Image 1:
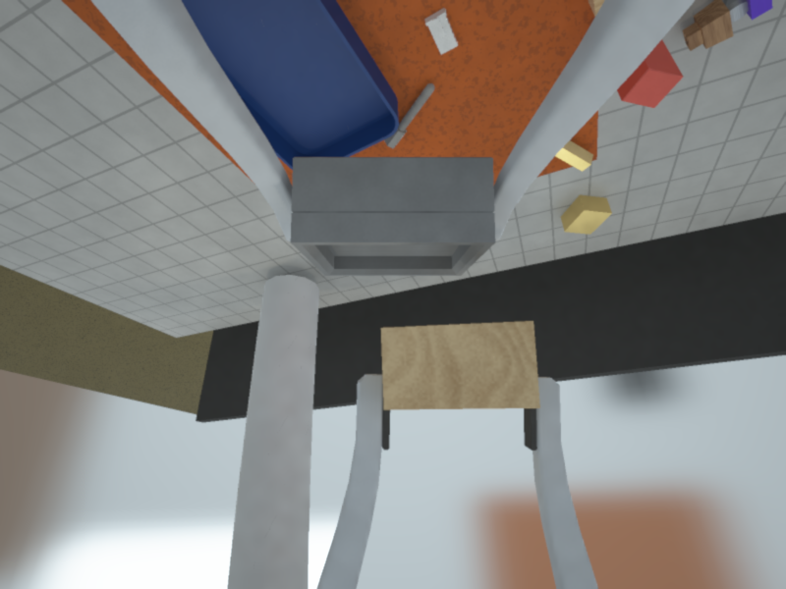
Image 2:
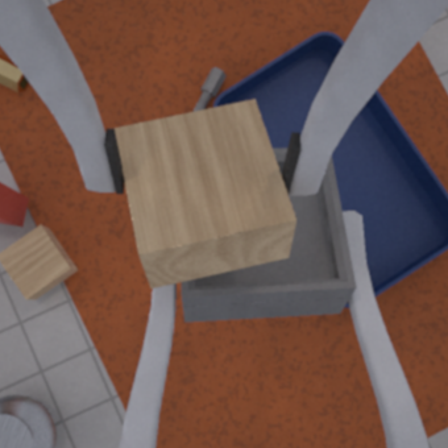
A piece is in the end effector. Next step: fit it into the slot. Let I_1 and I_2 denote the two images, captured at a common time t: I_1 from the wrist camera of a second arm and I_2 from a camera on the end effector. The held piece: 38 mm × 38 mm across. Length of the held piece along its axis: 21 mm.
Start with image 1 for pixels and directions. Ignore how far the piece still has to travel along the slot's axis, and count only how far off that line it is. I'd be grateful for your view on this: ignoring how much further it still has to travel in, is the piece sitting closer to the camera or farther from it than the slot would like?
closer

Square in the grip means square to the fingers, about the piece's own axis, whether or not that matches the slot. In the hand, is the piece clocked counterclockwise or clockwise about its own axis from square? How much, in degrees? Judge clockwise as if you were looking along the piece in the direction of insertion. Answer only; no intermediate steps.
Counterclockwise, 13°

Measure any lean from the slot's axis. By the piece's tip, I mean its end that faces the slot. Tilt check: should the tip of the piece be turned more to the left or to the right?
right

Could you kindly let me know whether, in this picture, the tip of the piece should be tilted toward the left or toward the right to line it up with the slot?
The tip should be tilted toward the right.

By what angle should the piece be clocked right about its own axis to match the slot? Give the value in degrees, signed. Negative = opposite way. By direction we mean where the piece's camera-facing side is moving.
10
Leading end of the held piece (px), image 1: (455, 326)
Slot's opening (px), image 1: (392, 262)
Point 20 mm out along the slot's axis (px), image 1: (392, 323)
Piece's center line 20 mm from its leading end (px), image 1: (459, 394)
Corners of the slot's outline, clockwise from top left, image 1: (309, 246), (476, 246), (451, 273), (334, 273)
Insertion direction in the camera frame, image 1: [0.00, -0.99, 0.11]
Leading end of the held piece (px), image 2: (205, 213)
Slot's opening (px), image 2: (260, 216)
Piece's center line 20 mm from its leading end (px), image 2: (201, 173)
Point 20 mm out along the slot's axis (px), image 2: (266, 182)
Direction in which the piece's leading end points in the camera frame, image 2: [0.04, 0.42, 0.90]
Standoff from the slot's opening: 21.4 mm
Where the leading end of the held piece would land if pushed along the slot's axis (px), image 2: (205, 248)
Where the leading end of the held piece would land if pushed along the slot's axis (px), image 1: (454, 255)
